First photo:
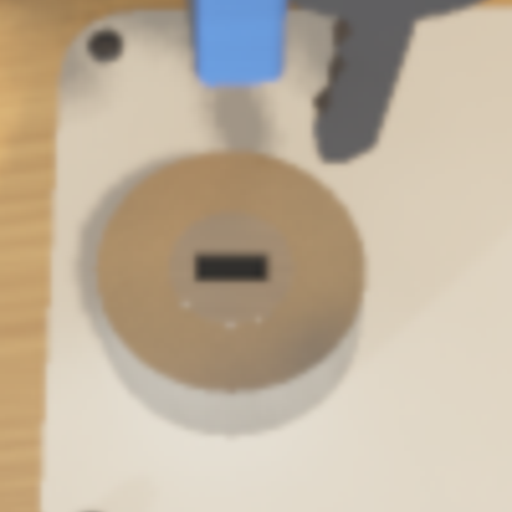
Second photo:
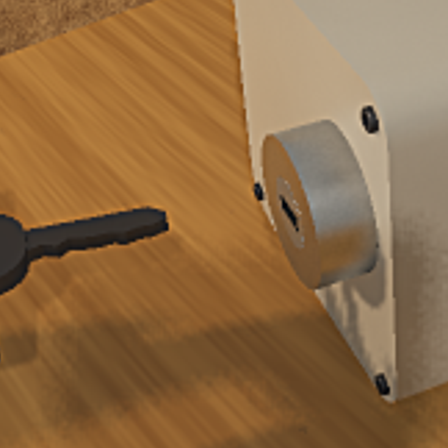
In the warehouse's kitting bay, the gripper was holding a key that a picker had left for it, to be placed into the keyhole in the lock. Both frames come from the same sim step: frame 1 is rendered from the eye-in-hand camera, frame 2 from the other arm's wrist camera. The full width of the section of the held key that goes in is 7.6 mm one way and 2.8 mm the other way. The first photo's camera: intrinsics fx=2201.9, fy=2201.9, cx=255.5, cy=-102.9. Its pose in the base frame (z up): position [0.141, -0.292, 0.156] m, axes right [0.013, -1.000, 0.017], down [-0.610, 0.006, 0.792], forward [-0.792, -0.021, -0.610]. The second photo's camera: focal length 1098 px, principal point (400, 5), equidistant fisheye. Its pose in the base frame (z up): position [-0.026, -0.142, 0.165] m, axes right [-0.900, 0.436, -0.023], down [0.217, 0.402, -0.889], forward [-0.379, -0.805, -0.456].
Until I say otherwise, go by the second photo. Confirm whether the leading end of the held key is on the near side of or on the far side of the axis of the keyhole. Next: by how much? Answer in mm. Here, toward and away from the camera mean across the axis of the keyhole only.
9.3 mm to the far side

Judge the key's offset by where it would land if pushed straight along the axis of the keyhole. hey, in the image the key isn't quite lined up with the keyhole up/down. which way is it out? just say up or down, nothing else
up

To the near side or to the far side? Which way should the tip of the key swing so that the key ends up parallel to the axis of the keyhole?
Far side

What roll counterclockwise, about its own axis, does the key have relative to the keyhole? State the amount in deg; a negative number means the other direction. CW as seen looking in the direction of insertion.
3
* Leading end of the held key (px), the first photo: (332, 152)
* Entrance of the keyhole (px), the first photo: (231, 267)
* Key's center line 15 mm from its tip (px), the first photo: (356, 72)
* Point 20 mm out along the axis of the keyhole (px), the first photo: (232, 173)
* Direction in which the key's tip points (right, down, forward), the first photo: [-0.13, 0.61, 0.79]
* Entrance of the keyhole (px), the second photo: (289, 212)
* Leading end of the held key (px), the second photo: (167, 220)
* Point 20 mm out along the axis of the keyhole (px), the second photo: (185, 242)
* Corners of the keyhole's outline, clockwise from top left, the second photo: (280, 192), (297, 217), (298, 233), (282, 207)
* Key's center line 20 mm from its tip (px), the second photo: (62, 240)
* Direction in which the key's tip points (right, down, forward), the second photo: [0.94, -0.17, 0.28]
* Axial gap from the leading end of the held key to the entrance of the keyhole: 20.8 mm
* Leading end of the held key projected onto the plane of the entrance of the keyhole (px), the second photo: (271, 191)
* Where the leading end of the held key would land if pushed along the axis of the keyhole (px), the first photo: (324, 250)

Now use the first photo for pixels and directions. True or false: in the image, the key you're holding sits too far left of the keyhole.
False
